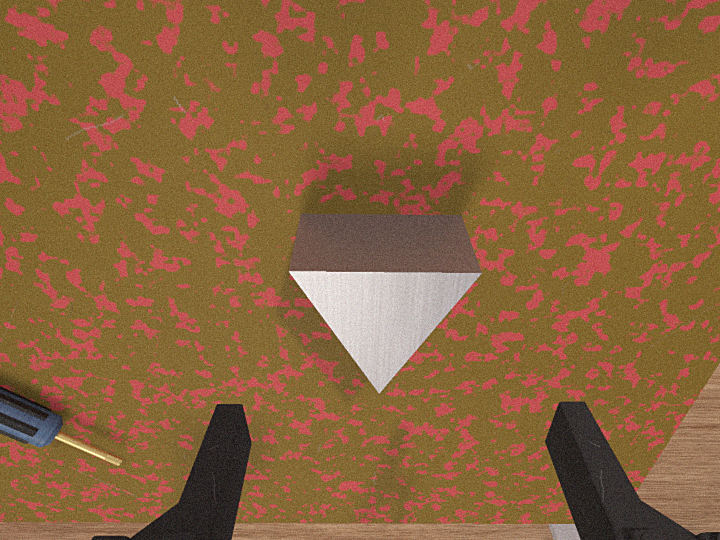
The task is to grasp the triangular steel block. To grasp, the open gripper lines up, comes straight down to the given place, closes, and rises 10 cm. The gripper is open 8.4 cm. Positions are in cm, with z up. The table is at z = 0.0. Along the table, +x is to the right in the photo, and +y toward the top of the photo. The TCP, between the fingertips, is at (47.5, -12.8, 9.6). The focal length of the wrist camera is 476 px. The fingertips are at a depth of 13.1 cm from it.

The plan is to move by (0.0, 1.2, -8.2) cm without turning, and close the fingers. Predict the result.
It's held firmly, and lifts cleanly.
